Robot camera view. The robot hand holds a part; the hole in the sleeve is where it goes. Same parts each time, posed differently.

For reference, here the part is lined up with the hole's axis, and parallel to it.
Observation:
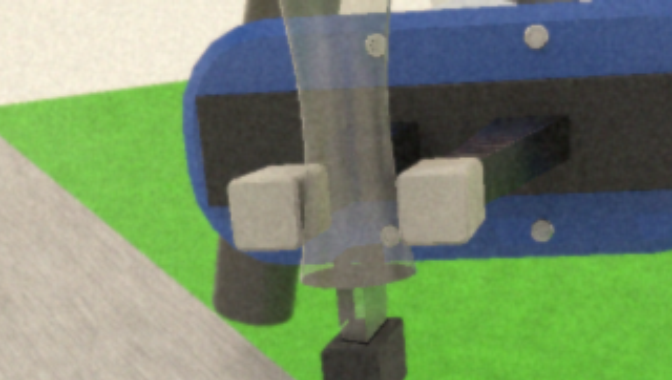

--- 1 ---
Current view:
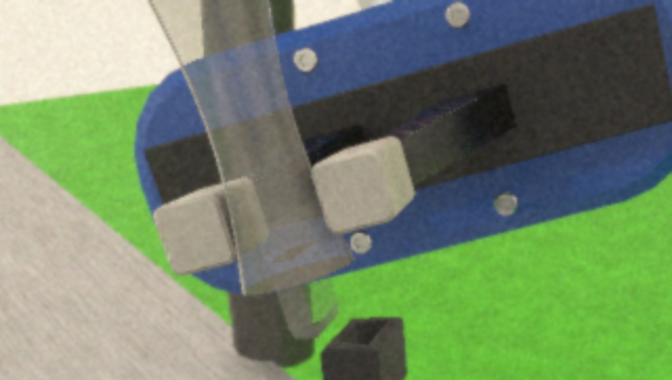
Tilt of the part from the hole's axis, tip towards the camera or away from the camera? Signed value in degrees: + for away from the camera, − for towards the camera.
-2

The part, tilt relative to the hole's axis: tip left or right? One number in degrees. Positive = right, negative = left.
12

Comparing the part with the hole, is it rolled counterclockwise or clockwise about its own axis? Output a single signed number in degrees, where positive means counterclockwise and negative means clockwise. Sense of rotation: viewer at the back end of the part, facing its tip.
1

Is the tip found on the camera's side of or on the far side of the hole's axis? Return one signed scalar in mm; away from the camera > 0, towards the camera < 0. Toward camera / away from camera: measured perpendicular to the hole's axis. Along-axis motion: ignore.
2

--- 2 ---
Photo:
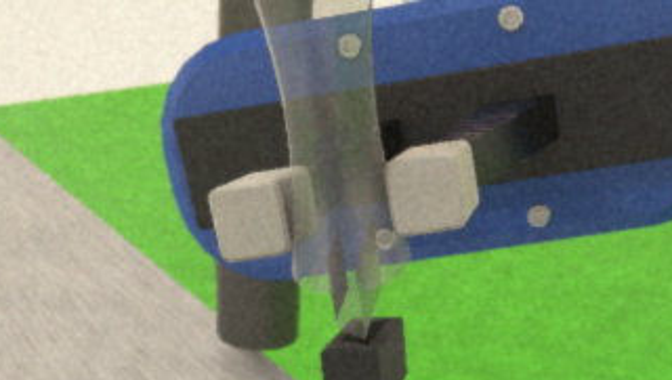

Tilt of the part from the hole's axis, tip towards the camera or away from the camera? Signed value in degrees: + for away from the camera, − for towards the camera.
14

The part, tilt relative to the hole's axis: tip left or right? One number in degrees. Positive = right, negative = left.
3

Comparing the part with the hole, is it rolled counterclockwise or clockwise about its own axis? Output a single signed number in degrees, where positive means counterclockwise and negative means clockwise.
1

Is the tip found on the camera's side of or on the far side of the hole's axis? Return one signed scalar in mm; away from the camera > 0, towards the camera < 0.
-2

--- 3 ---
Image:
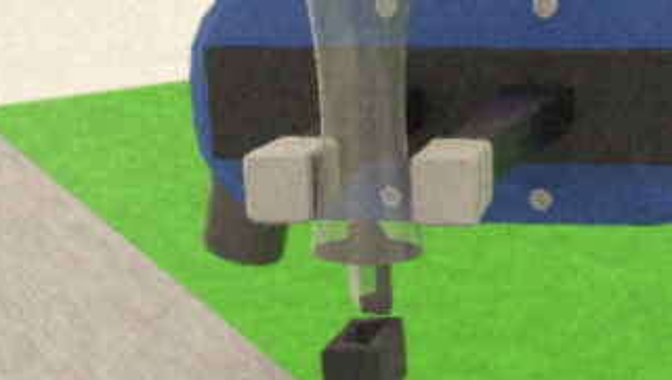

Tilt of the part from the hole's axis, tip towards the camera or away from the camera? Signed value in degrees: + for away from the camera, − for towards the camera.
3

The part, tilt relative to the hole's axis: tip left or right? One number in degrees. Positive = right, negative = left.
-2

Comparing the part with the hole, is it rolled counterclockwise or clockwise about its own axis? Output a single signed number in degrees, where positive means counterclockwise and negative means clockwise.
19

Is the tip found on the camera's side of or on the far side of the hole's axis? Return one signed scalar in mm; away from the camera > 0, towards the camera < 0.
7

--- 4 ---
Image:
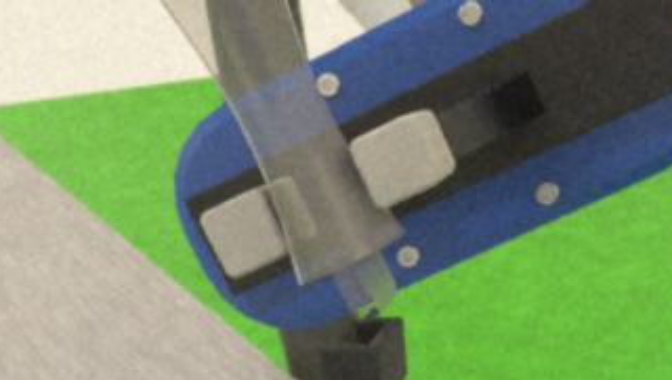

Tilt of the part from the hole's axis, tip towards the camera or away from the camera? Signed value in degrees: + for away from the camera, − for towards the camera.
-5

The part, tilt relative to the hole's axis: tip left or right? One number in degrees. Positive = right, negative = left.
21

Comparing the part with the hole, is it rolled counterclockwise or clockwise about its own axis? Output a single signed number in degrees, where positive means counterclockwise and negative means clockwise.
1

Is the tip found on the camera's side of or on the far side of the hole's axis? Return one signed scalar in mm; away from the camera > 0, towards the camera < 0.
-1

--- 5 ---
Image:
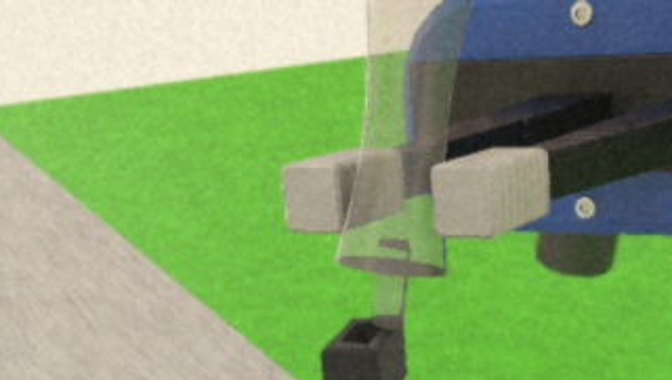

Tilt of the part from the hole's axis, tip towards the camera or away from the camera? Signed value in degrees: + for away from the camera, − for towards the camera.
-2

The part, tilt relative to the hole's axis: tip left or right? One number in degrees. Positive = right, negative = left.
-10

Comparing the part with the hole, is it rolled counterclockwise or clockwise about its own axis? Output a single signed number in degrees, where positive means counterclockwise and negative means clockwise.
10

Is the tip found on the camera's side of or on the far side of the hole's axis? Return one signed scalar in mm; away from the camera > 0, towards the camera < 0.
2

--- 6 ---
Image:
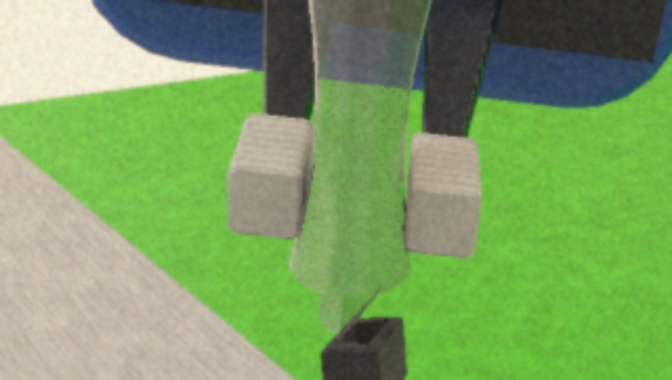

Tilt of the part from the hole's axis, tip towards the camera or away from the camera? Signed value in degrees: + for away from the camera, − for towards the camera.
18

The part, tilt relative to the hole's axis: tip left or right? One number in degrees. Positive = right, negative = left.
-8

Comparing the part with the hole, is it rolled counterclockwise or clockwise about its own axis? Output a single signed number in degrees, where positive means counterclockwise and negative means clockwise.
-11

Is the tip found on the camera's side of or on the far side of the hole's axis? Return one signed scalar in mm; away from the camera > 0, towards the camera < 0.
2

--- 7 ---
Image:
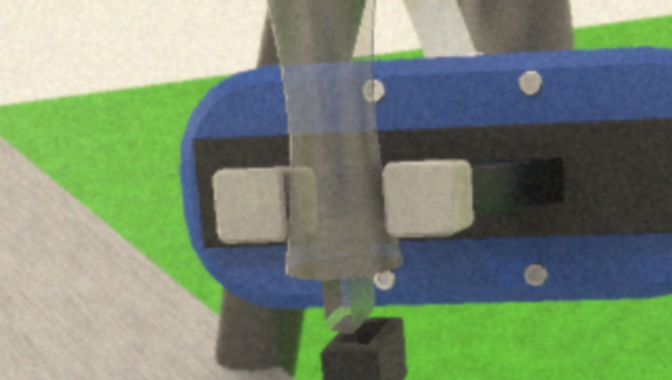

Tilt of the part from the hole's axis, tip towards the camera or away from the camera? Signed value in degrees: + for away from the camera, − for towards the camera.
0

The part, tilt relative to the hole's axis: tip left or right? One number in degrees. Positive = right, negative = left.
0

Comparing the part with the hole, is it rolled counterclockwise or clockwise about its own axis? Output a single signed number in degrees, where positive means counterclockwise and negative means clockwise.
0

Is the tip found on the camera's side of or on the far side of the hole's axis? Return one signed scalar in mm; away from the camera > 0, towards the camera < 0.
-1
